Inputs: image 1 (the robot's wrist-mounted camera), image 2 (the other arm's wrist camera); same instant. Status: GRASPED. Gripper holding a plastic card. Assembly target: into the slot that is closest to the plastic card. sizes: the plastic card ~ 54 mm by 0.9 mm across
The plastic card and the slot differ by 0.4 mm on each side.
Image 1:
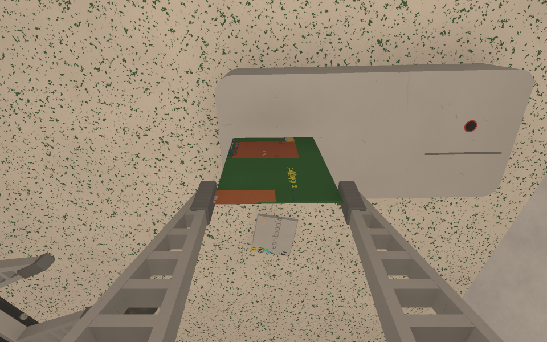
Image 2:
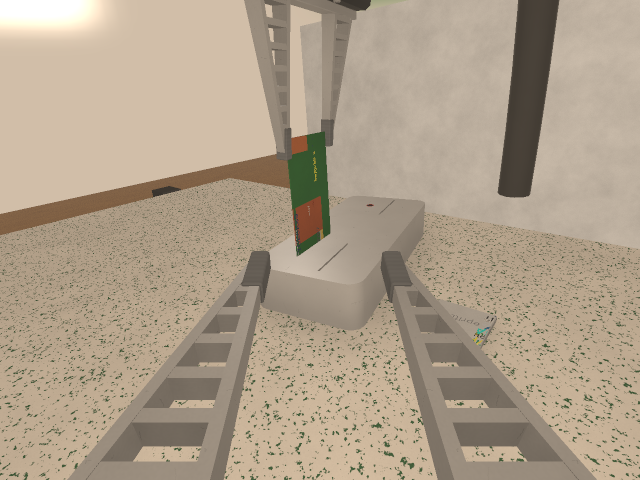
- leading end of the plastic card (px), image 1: [273, 138]
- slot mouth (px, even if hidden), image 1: [274, 156]
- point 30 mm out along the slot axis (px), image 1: [274, 175]
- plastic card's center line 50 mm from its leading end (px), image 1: [275, 167]
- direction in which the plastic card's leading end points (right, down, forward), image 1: [-0.02, -0.41, 0.91]
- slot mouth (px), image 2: [334, 256]
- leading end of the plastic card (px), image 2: [315, 244]
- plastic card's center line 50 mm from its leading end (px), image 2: [310, 183]
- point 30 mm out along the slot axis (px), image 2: [332, 220]
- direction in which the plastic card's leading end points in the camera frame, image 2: [0.07, 0.93, 0.36]
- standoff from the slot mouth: 8 mm
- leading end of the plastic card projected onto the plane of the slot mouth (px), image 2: [315, 253]
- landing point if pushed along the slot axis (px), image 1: [273, 134]
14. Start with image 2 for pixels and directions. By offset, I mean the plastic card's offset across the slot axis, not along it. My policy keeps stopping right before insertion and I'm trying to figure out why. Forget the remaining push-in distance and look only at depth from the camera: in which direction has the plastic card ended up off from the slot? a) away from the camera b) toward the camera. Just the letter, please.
a
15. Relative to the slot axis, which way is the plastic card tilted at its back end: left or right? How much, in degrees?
0°
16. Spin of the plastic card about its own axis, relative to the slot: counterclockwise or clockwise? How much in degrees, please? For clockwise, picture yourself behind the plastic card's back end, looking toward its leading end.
clockwise, 1°
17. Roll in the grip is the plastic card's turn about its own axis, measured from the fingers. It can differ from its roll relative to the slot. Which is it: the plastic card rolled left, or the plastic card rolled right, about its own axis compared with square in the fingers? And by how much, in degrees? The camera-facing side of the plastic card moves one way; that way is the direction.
0°
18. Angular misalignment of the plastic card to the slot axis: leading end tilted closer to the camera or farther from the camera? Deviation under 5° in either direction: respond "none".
none
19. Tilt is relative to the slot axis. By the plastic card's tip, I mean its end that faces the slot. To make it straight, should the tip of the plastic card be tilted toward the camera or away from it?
The tip should be tilted 2° away from the camera.
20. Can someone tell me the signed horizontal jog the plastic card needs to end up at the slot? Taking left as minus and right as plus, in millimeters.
+15 mm
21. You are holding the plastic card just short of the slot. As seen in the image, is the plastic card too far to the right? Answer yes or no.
No
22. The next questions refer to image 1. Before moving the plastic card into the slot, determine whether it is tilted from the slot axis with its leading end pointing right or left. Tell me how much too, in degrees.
left, 1°
